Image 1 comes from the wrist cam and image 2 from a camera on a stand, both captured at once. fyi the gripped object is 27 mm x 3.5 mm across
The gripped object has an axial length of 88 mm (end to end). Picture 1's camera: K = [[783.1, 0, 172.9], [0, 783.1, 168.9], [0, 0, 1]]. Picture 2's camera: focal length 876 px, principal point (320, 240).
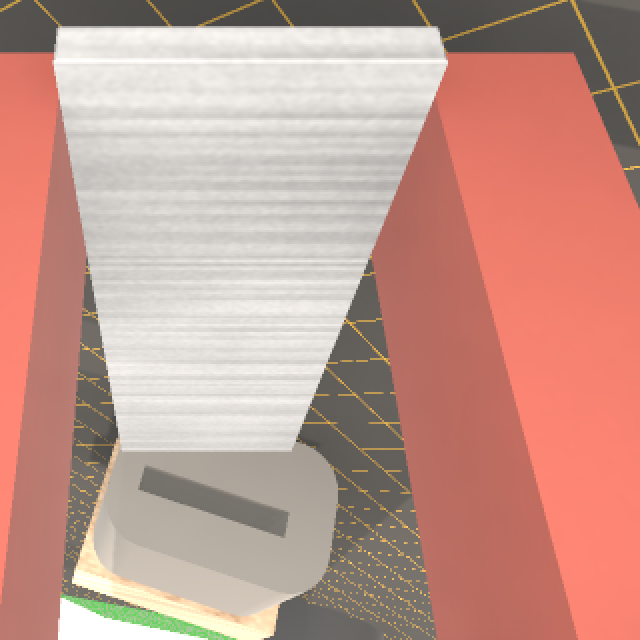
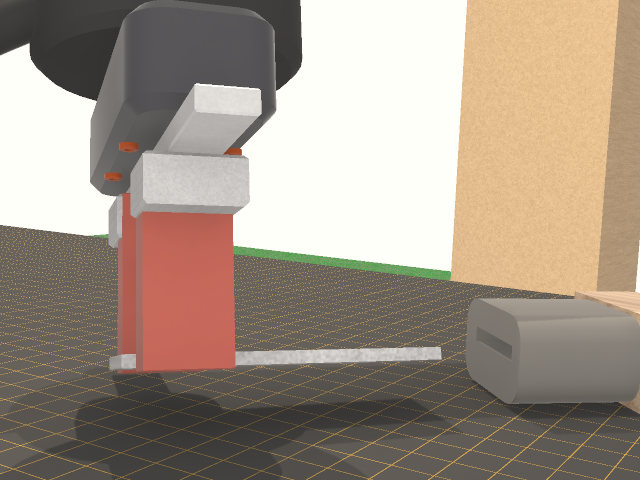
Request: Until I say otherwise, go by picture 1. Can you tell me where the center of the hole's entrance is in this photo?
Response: (214, 500)
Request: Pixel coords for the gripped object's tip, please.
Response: (206, 440)
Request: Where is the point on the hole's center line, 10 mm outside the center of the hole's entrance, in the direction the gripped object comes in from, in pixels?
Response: (224, 488)
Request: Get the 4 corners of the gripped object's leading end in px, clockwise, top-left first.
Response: (122, 429), (289, 429), (291, 451), (121, 451)
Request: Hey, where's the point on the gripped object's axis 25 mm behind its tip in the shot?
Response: (212, 382)
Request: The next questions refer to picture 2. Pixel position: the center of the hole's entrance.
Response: (493, 343)
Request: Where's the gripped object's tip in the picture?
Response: (420, 354)
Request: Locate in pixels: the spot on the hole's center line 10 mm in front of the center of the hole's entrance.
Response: (462, 343)
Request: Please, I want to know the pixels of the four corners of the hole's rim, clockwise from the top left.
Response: (476, 326), (512, 346), (511, 361), (476, 340)
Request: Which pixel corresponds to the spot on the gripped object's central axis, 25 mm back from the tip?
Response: (341, 356)
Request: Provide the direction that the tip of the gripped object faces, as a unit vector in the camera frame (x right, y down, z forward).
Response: [0.94, 0.02, 0.34]
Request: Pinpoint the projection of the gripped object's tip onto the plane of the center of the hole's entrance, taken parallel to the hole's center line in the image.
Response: (501, 354)
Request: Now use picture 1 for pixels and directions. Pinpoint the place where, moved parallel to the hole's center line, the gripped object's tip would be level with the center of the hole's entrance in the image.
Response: (182, 479)
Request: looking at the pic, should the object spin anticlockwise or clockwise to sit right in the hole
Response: clockwise
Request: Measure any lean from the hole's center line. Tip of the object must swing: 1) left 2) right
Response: 1
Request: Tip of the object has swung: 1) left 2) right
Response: 2
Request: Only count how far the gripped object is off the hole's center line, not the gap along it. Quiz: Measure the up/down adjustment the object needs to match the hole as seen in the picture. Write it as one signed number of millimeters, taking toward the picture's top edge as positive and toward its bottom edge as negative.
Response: -3.7 mm
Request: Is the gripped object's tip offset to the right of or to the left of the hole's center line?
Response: Left
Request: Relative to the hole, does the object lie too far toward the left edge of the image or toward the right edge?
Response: It lies too far toward the left edge.
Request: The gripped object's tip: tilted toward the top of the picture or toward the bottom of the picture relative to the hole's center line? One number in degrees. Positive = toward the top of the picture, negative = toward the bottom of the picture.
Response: -1
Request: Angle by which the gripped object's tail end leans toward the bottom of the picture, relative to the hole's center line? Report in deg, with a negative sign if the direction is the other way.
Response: -1
